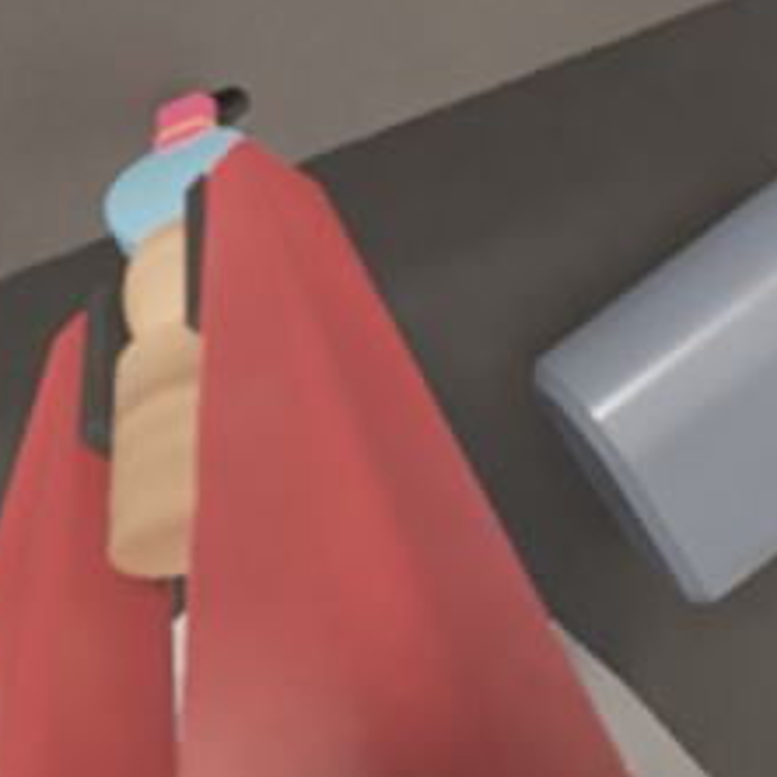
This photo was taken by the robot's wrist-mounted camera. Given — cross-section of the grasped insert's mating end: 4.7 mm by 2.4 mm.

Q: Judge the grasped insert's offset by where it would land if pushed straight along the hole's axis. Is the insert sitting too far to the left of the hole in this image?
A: Yes
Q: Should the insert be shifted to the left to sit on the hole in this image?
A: No
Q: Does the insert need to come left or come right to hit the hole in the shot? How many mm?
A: Right, 2.9 mm
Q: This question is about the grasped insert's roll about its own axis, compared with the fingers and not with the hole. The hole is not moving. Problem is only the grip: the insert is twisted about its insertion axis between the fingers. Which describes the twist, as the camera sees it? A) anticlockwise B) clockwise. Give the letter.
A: B
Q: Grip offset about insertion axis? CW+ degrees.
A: +27°
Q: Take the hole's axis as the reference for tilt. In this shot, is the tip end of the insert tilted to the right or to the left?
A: It's tilted to the right.
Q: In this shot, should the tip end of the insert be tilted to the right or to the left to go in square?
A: It should be tilted to the left.
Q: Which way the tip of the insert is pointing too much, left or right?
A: It points too much to the right.
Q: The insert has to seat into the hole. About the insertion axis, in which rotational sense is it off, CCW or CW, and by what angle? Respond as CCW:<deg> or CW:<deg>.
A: CCW:12
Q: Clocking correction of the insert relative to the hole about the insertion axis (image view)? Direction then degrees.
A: CW 12 deg
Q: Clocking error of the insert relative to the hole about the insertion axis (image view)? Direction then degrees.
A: CCW 12 deg
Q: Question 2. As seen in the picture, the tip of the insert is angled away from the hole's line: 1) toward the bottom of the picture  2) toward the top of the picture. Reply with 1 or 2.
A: 2
